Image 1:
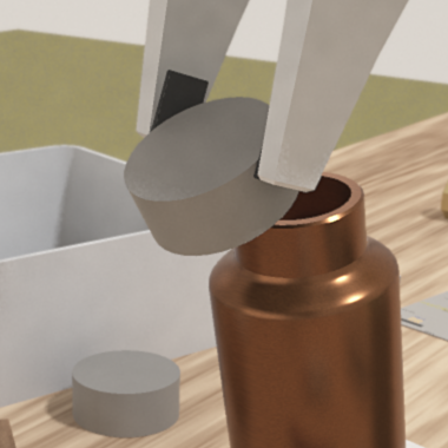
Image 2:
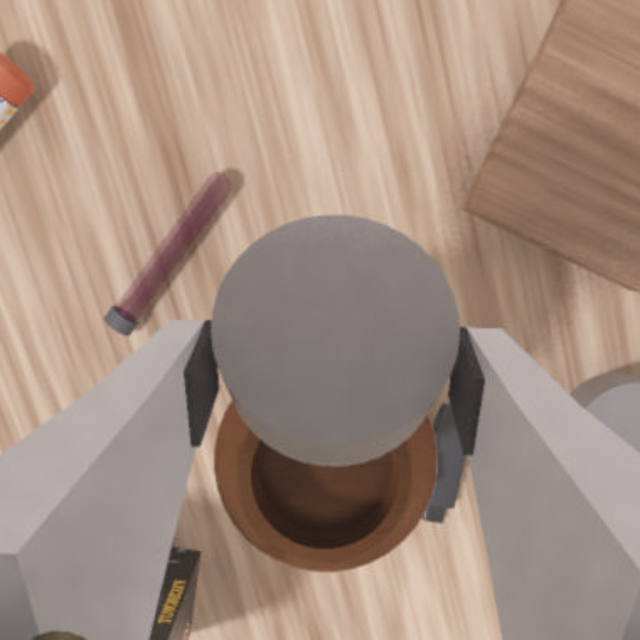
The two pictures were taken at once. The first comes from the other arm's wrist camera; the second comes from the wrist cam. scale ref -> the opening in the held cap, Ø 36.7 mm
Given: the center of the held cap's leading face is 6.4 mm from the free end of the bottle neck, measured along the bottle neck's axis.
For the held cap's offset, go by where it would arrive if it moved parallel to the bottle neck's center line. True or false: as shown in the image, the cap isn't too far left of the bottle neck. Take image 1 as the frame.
False
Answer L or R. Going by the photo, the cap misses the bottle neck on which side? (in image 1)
L
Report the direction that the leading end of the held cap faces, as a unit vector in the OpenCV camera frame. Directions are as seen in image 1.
[0.38, 0.69, 0.62]
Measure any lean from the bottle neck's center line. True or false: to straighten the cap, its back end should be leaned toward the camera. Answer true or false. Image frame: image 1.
false
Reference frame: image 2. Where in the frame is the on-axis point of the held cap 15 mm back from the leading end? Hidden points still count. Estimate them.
[335, 329]
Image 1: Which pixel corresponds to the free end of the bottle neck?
[295, 196]
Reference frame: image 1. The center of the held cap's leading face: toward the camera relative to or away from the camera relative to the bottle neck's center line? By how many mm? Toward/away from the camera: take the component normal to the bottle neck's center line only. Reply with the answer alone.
toward, 13.2 mm
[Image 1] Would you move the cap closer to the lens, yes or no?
No
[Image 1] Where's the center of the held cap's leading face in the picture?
[225, 202]
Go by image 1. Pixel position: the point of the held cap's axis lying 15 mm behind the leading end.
[203, 155]
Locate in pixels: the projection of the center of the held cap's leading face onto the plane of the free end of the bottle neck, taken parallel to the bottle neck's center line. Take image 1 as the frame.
[227, 225]
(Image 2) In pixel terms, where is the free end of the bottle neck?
[324, 475]
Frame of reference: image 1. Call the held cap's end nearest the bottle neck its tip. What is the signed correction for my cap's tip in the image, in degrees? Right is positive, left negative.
-15°
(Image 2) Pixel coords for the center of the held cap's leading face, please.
[333, 360]
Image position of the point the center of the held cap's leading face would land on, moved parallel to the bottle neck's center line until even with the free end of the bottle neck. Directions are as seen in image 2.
[332, 361]
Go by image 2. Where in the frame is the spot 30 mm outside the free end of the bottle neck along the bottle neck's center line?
[323, 505]
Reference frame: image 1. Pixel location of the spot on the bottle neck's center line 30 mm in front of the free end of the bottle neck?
[286, 85]
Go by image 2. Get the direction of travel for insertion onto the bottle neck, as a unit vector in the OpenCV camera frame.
[0.01, -0.02, 1.00]
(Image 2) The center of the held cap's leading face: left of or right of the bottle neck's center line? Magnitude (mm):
right, 1.6 mm
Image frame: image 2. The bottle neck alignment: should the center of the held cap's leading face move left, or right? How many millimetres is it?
left, 1.6 mm
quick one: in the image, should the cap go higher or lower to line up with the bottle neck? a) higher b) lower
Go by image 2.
b
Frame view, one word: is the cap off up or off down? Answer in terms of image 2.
up
